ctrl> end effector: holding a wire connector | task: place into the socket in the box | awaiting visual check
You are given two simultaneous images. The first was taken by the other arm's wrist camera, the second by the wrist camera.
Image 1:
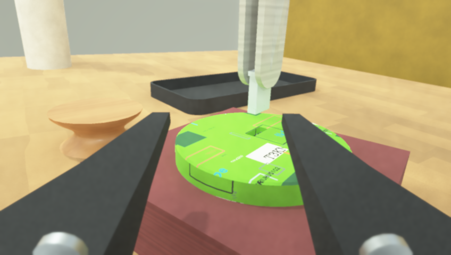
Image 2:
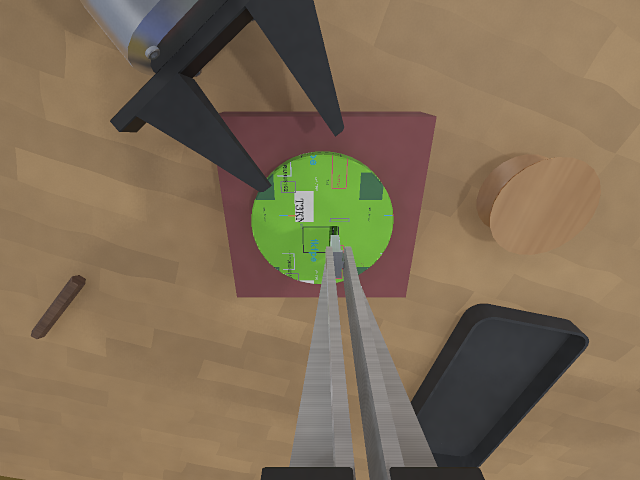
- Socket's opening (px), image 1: [257, 131]
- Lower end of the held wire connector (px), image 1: [258, 110]
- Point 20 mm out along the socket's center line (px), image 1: [260, 91]
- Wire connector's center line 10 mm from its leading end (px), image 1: [260, 90]
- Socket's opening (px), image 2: [333, 236]
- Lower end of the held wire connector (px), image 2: [334, 245]
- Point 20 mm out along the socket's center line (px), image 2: [335, 254]
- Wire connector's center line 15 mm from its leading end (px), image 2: [336, 260]
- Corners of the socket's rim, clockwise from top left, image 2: [329, 225], [337, 225], [337, 246], [328, 246]
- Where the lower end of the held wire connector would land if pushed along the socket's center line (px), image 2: [333, 236]
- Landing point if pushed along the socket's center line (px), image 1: [257, 131]
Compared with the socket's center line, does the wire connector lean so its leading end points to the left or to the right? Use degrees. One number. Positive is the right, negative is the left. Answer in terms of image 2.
0
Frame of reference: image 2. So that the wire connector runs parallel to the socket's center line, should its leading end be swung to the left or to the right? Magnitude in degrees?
0°
